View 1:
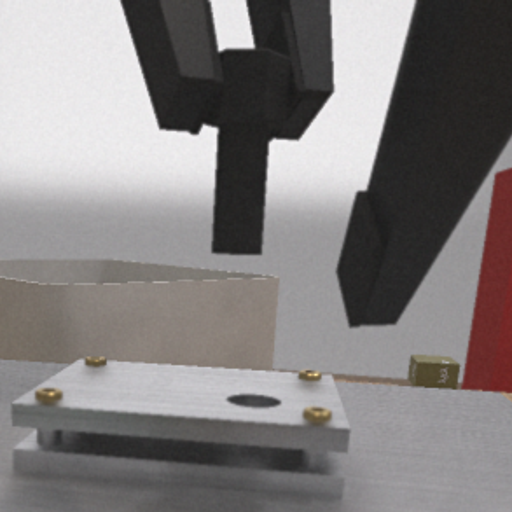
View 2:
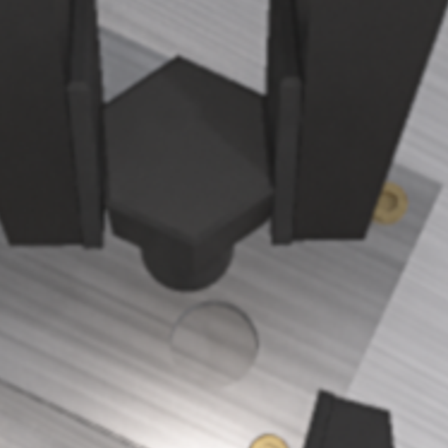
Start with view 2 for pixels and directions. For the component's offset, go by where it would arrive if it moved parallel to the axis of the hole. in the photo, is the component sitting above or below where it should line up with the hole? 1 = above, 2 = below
1

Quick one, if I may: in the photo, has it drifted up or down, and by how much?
Up, 6 mm

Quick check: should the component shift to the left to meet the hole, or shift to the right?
It should shift to the right.
